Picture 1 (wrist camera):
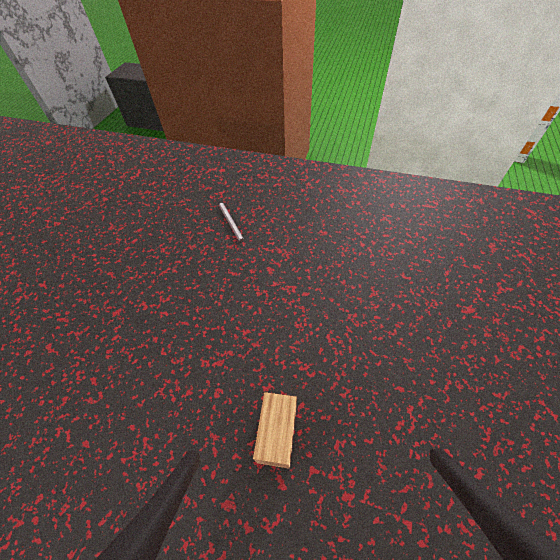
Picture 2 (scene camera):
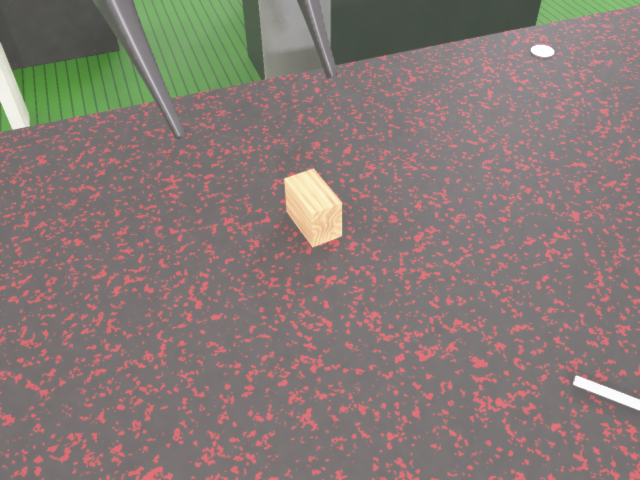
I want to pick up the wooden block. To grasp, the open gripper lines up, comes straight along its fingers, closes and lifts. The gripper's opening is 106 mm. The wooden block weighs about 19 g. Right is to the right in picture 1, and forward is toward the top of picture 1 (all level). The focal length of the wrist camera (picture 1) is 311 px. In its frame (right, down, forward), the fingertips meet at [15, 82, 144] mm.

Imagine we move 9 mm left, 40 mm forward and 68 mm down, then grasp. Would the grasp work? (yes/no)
yes

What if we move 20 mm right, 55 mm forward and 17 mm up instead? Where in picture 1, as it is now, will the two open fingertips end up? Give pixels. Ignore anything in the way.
[244, 333] and [450, 329]

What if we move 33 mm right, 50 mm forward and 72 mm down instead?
[277, 391] and [421, 388]
